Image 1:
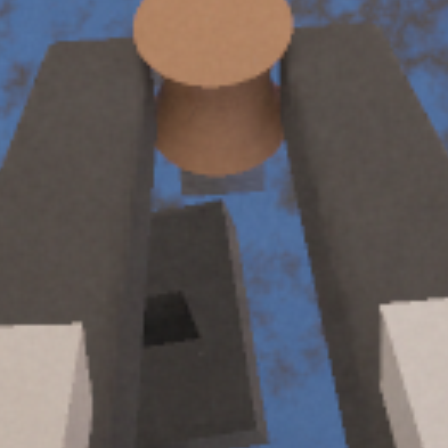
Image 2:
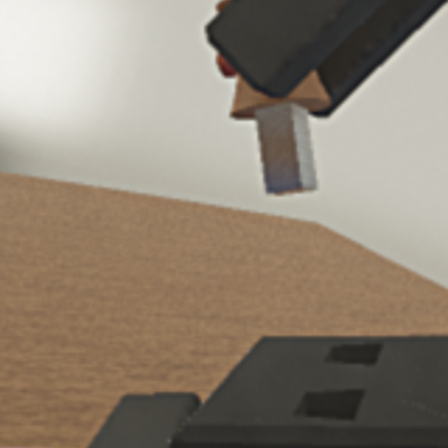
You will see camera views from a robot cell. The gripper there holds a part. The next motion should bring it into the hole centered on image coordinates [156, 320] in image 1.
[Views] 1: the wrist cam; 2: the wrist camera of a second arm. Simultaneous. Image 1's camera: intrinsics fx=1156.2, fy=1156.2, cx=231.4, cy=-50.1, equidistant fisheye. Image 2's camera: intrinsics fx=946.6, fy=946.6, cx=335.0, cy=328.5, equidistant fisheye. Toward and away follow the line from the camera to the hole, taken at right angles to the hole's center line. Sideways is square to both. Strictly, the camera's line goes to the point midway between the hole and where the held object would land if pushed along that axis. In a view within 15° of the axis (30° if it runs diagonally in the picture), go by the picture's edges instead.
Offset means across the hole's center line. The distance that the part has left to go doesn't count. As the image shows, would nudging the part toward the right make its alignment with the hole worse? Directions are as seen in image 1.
Yes

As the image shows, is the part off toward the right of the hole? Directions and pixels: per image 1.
Yes

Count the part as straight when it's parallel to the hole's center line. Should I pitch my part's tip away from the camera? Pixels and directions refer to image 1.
Yes.

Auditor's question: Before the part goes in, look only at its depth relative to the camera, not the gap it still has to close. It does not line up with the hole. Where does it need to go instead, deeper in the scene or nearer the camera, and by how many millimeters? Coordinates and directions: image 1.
Nearer the camera, 4.8 mm

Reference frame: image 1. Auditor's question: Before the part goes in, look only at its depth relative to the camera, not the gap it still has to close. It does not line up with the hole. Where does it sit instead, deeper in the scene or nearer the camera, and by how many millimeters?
Deeper in the scene, 4.8 mm

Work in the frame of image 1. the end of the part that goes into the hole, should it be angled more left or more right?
right

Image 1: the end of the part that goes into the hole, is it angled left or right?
left
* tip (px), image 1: (222, 174)
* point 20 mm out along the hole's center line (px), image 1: (125, 283)
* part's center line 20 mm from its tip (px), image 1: (217, 95)
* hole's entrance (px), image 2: (353, 353)
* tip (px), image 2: (291, 192)
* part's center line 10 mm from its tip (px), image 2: (283, 136)
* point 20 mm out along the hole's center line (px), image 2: (348, 230)
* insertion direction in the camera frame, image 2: [0.04, 0.97, 0.24]
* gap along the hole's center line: 24.6 mm
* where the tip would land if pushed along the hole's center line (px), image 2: (298, 328)
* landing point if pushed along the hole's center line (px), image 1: (248, 231)

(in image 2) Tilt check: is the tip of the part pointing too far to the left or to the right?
right

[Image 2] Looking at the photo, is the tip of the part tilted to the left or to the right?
To the right.

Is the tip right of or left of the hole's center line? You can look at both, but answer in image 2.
left

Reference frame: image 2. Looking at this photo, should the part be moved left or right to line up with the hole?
It should be moved right.
